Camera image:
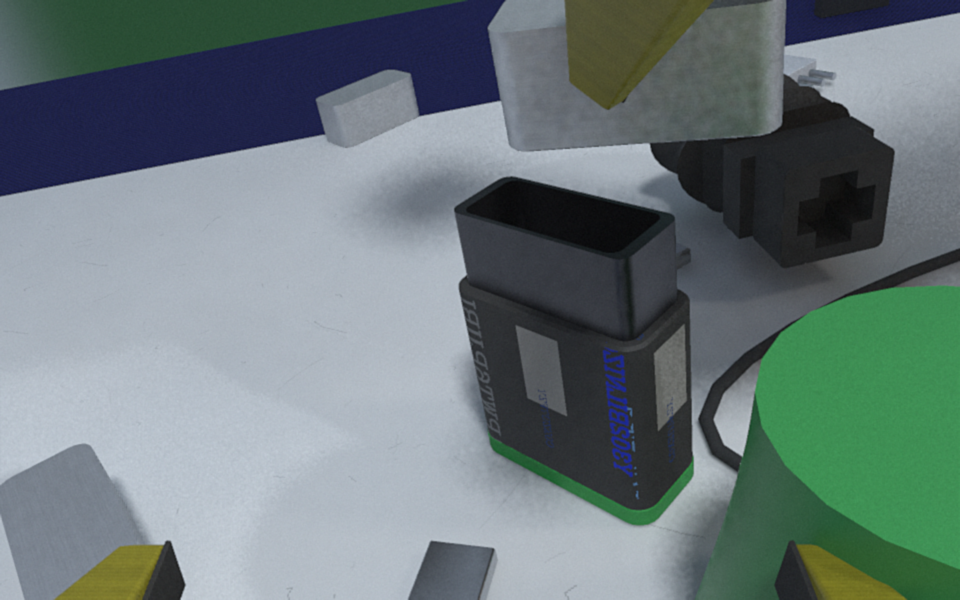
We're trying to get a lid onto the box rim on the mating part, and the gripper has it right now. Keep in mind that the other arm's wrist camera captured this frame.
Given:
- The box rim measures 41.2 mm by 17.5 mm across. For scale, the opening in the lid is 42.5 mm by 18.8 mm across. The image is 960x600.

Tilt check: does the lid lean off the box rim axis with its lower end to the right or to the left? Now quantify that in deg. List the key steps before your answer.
Lower end at [641, 117]
10 mm back along its center line: [637, 61]
If it were straight, that would be at [638, 60]
The difference has a component of 1.4 px to the left
At about 6.17 px/mm, that's 1.4 / 6.17 = 0.2 mm
Its rear end leans asin(0.2 / 10) = 1° that way, so its lower end points to the right
Final answer: right, 1°

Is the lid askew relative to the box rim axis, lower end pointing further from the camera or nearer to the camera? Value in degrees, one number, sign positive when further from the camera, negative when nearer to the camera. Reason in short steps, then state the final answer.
If it were straight, the lid would be seen about 68° from end-on
It's seen about 66° from end-on
Its rear end leans 68 - 66 = 2° nearer to the camera, so its lower end points further from the camera
Final answer: 2

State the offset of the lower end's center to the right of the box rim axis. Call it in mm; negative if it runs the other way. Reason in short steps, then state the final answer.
Lower end at [641, 117], box rim at [558, 213]
Gap along the axis ≈ 16.3 mm
Pushed straight on, it lands at [645, 201]
Its miss has a component of 88.4 px to the right
Scale that way ≈ 5.47 px/mm
Offset = 88.4 / 5.47 = 16.2 mm
Final answer: 16.2

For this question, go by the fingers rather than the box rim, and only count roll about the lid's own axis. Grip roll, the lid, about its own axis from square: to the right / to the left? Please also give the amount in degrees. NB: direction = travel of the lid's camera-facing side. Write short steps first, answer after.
Across its lower end, its midline runs from [516, 127] to [779, 106]
Square in the fingers, that would run from [537, 104] to [768, 133]
So it's rolled about 25° to the right
Final answer: right, 25°

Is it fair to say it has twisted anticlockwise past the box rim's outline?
Yes

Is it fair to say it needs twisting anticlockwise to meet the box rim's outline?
No

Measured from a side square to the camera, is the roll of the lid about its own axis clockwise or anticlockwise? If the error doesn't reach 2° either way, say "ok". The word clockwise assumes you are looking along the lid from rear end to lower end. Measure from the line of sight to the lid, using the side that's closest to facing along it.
clockwise

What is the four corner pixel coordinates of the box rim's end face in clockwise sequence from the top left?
[448, 210], [506, 174], [681, 215], [624, 262]

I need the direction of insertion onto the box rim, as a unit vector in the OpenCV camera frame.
[0.16, 0.82, 0.54]

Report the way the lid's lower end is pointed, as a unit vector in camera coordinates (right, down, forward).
[0.18, 0.80, 0.57]
